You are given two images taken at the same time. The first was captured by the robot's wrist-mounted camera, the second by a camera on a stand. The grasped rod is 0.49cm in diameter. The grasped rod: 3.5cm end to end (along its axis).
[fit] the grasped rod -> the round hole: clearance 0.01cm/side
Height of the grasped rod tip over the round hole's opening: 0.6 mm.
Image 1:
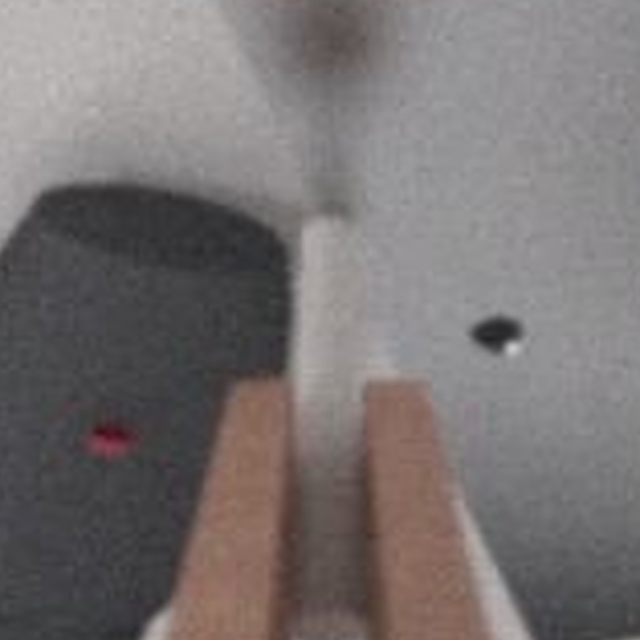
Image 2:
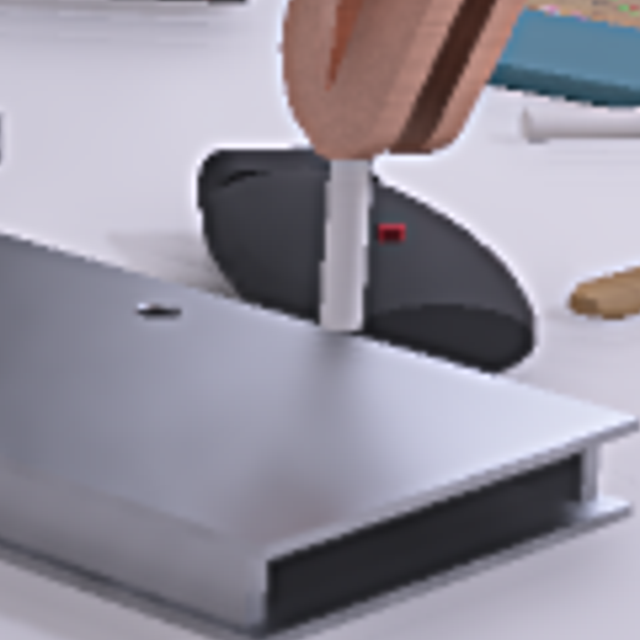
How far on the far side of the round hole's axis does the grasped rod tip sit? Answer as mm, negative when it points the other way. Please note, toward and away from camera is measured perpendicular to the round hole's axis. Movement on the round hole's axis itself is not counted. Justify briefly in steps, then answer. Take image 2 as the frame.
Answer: Image 2: tip at x=340, y=325, round hole at x=158, y=310
Image 1: tip at x=328, y=236, round hole at x=496, y=336
Let g be the gap along the axis, d the offset away from image 2's camera, and s the offset to the right in image 2
s ≈ 22.0 mm
In image 2 it looks -0.6 mm out along the axis: 0.96 g + 0.28 d - 0.01 s = -0.6
In image 1 it looks -14.0 mm across the axis (right is positive): -0.67 d - 0.75 s = -14.0
Solving: g = 0.7 mm, d = -3.7 mm
Answer: -3.7
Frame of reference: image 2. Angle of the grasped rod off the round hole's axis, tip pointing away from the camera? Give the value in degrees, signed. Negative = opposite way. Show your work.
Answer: If it were straight, the grasped rod would be seen about 74° from end-on
It's seen about 73° from end-on
Its back end leans 74 - 73 = 1° towards the camera, so its tip points away from the camera
Answer: +1
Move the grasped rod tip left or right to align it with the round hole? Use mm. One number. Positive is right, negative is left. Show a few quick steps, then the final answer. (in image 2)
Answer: Tip at x=340, y=325, round hole at x=158, y=310
Gap along the axis ≈ 0.6 mm
Pushed straight in, it lands at x=340, y=330
Its miss has a component of 182.9 px right
Scale that way ≈ 8.3 px/mm
Offset = 182.9 / 8.3 = 22.0 mm
Answer: -22.0
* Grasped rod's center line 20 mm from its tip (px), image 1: x=328, y=427
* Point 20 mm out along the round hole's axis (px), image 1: x=528, y=530
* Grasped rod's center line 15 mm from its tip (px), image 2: x=348, y=205
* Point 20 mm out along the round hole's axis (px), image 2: x=166, y=150
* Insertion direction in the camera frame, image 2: [-0.04, 0.97, 0.26]
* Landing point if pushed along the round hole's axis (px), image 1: x=328, y=232
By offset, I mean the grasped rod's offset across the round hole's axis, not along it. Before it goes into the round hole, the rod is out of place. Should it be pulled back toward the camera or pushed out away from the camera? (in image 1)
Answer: Pushed out
